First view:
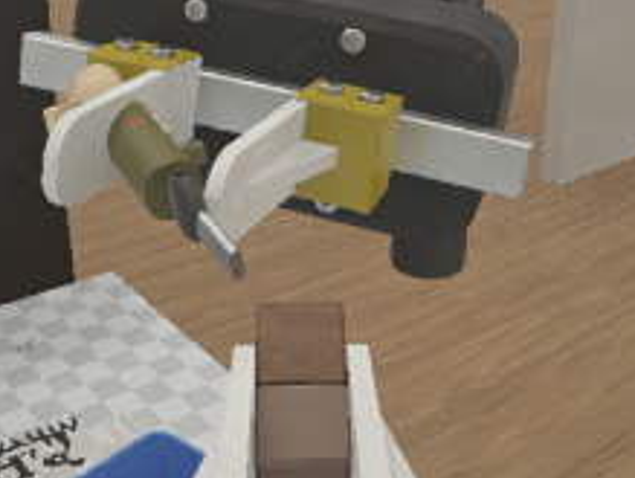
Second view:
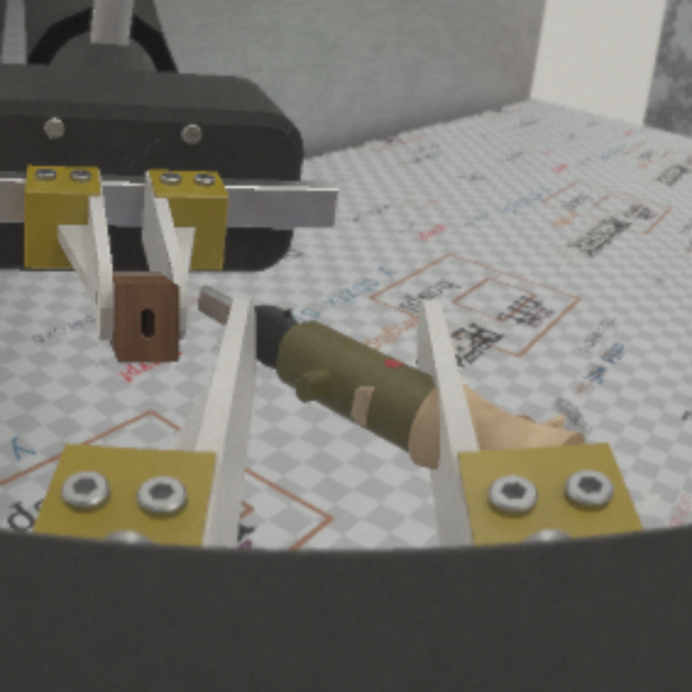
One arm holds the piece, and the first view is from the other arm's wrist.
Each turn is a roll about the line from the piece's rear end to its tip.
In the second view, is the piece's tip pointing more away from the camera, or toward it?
Away
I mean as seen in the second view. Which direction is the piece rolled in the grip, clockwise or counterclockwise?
Clockwise
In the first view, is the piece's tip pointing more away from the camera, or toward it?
Toward
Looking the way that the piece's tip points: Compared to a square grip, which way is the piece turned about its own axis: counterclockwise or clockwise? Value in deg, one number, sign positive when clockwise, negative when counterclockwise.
13
